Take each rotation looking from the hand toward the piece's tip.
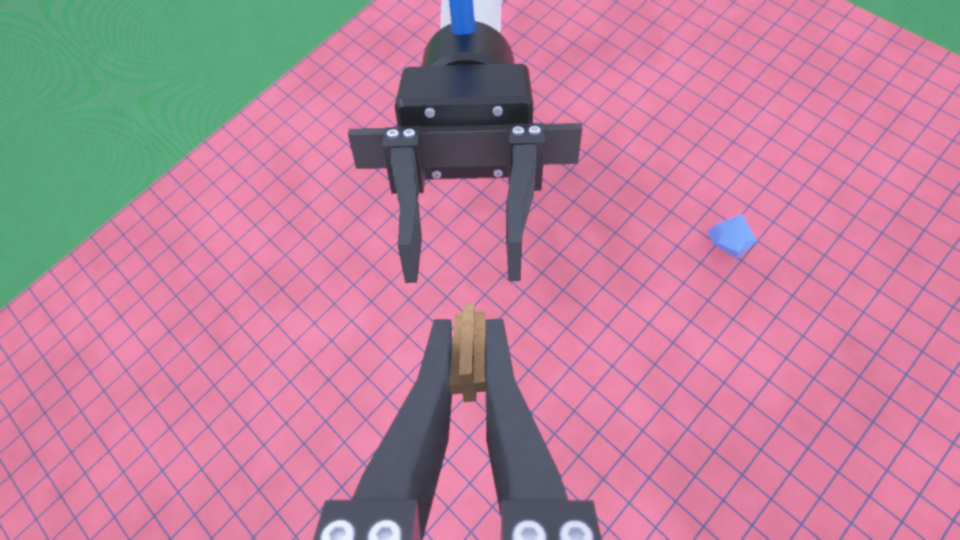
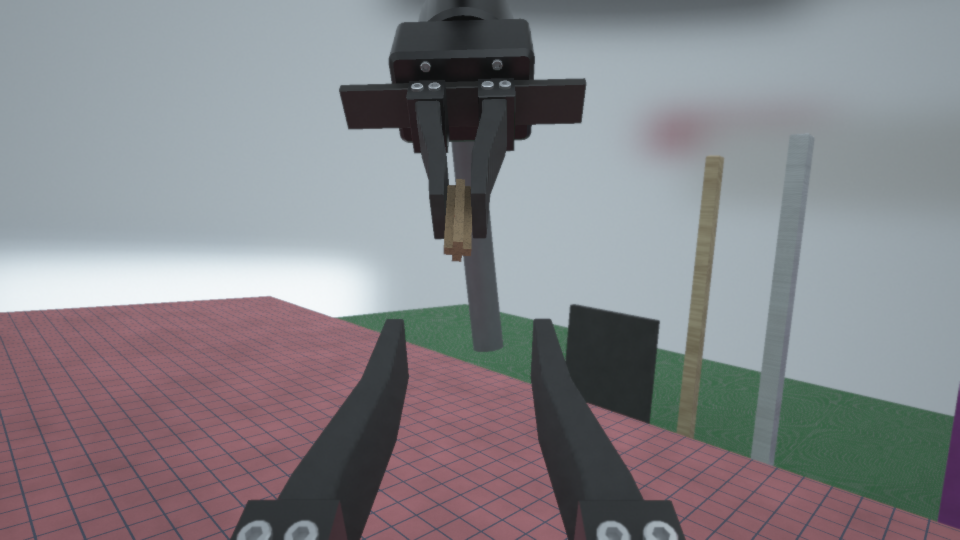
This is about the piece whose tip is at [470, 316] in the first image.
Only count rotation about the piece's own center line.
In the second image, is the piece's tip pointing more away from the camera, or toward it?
Toward
